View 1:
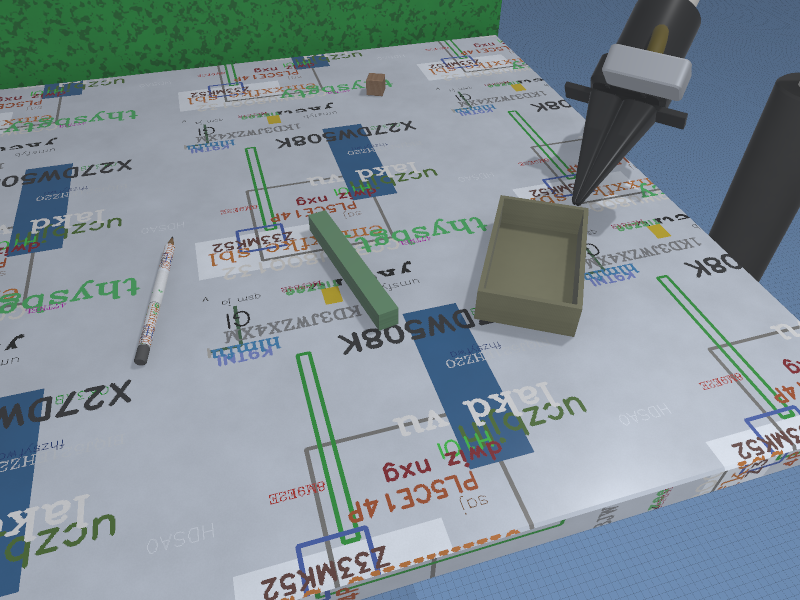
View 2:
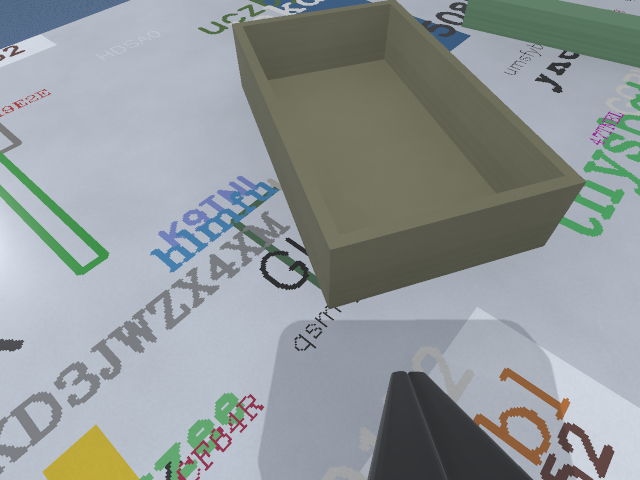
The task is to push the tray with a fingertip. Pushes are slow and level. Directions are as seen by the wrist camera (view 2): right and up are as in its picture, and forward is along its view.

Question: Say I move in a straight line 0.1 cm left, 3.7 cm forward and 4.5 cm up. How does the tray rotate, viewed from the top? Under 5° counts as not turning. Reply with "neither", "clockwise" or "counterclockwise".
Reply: neither
